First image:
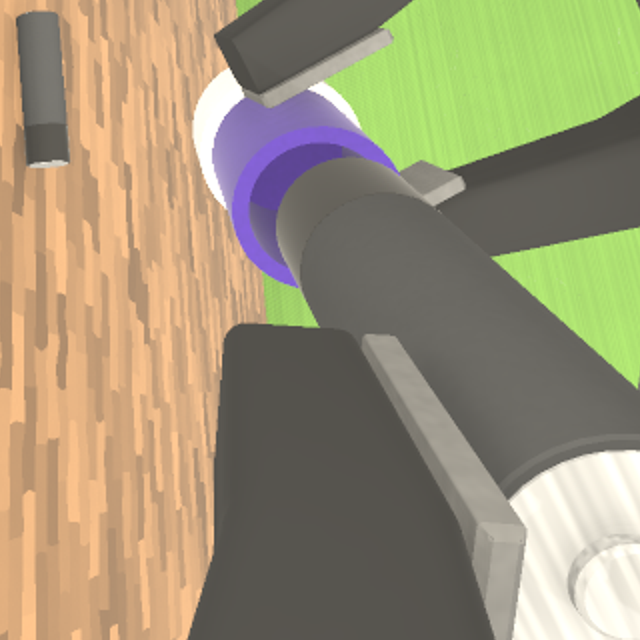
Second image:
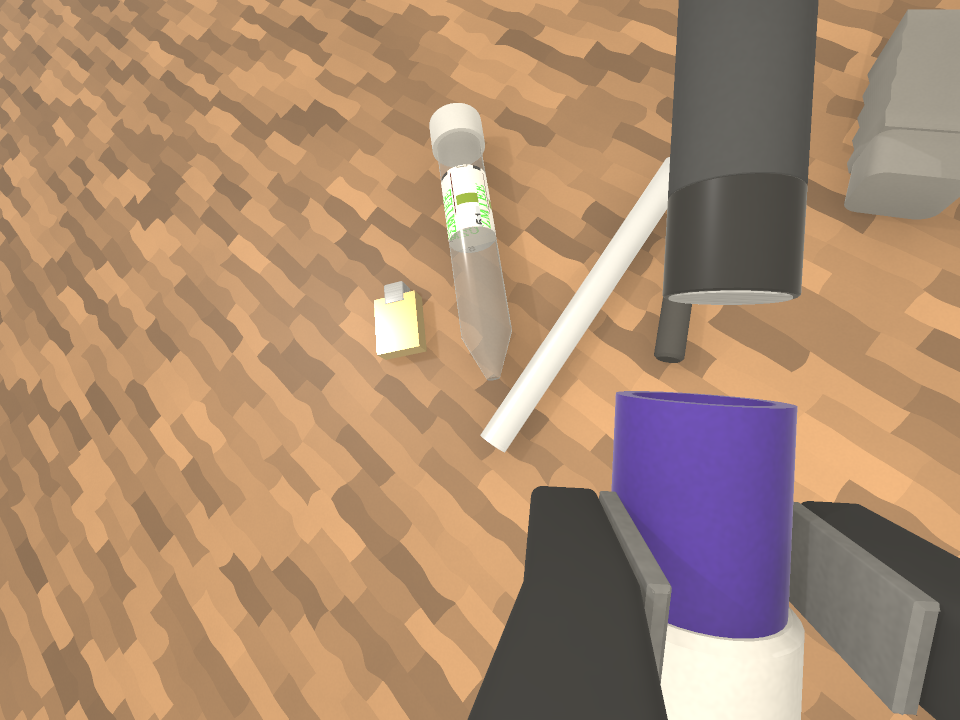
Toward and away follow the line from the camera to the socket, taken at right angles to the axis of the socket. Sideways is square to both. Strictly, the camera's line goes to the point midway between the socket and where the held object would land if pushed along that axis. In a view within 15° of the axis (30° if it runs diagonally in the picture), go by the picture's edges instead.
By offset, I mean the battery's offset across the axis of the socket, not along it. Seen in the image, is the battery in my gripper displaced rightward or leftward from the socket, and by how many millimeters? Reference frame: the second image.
Rightward, 2.5 mm

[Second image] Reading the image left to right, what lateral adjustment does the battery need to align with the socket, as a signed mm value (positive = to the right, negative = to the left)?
-2.5 mm

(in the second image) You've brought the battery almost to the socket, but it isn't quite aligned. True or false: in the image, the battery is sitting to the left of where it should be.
False
